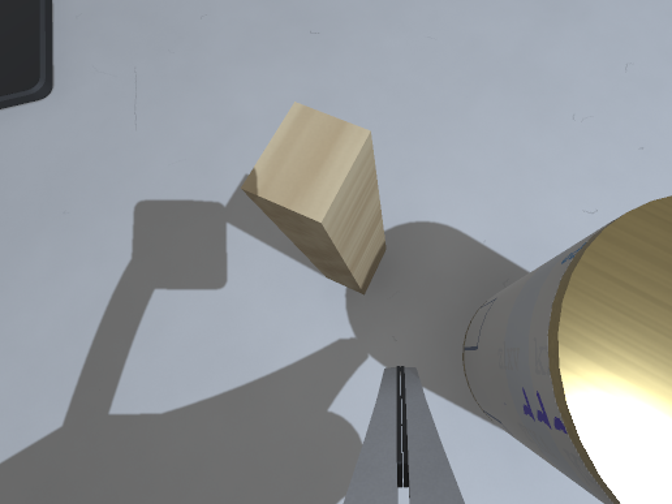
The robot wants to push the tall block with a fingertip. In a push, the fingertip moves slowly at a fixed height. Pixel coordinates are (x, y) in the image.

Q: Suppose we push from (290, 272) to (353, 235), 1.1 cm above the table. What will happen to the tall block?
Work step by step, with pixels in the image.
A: In the image, it goes mostly right.
The center of mass is at (341, 230). Projected to the push's height, it's at (354, 257).
The push's line passes above the center of mass.
Pushing right, above the center of mass, turns it clockwise.
Answer: It slides, and turns clockwise by about 15° (seen from above).
